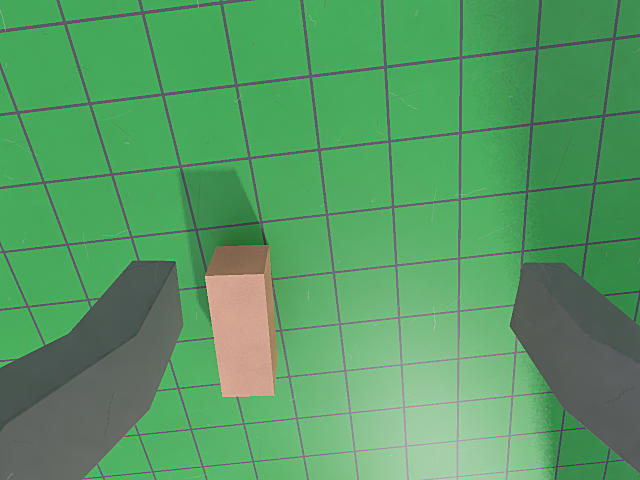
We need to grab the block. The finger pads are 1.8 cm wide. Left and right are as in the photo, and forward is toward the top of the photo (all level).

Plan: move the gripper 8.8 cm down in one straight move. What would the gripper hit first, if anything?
Nothing
